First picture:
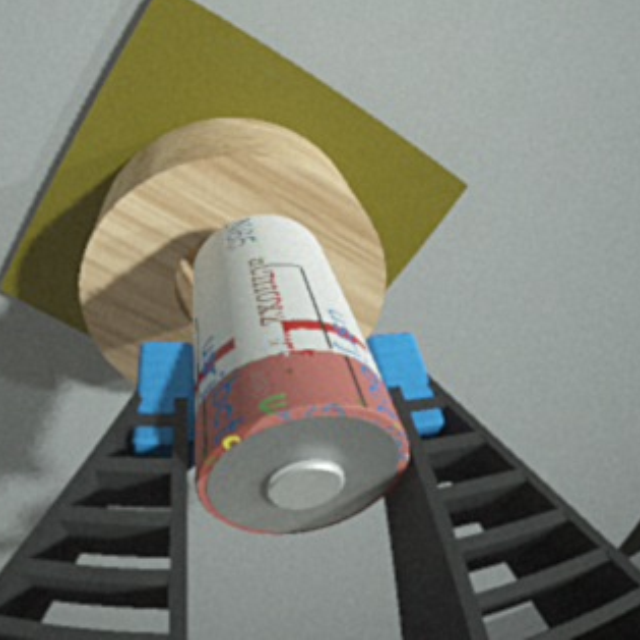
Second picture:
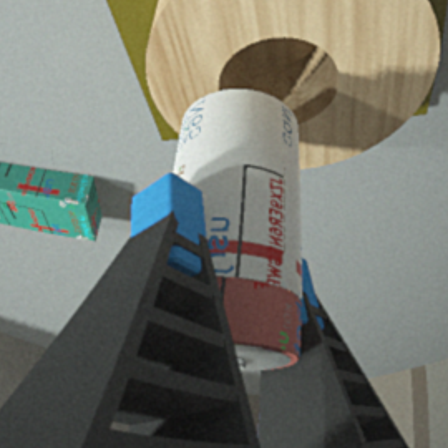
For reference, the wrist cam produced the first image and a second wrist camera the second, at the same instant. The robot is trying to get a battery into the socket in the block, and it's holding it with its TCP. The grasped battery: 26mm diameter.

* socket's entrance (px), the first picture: x=239, y=287
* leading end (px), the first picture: x=259, y=274
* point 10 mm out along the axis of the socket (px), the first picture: x=243, y=314
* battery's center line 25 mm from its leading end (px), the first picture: x=277, y=354
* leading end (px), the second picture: x=240, y=129
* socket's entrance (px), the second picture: x=279, y=86
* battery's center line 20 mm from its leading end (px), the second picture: x=234, y=207
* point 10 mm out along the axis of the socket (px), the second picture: x=282, y=118
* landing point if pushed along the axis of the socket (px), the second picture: x=240, y=98
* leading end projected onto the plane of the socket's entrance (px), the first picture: x=254, y=249

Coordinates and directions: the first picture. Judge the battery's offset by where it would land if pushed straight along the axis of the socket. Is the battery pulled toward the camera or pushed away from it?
pulled

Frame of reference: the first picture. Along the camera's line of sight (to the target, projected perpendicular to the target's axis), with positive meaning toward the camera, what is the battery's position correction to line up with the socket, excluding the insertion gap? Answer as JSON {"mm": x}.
{"mm": -9.0}

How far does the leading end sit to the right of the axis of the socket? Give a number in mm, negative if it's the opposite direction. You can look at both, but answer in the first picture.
+4.4

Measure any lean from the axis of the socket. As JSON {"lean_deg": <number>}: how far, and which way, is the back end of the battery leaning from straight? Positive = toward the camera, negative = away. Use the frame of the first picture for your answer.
{"lean_deg": 2}

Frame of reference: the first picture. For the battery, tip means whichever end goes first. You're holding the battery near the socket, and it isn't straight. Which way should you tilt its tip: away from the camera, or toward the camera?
toward
